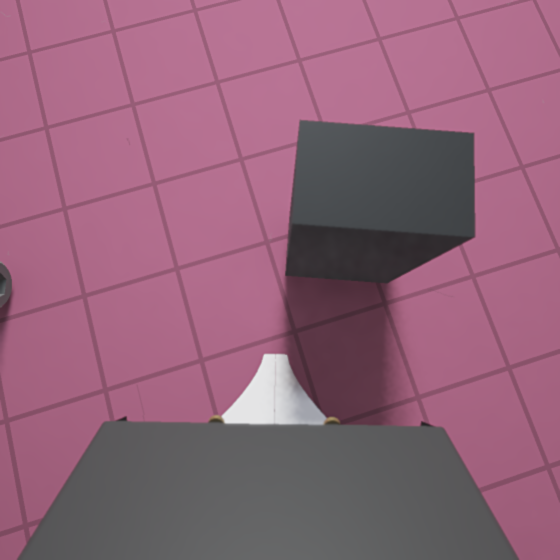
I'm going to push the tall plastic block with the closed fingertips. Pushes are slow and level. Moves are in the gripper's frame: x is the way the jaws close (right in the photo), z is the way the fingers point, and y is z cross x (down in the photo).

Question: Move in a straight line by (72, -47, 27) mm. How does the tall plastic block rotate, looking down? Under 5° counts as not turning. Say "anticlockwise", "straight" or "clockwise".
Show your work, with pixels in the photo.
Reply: The push goes from (275, 357) to (425, 246).
In the photo, it goes mostly right.
The center of mass is at (354, 222). Projected to the push's height, it's at (341, 243).
The push's line passes below the center of mass.
Pushing right, below the center of mass, turns it counterclockwise.
Answer: anticlockwise

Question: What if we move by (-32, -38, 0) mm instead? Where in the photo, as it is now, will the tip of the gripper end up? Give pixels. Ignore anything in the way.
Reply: (200, 279)

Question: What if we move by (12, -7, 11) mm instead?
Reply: (300, 333)

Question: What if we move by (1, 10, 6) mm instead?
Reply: (278, 368)

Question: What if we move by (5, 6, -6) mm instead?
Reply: (285, 375)

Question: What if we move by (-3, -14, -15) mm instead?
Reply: (268, 347)

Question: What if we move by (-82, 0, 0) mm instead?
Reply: (97, 354)
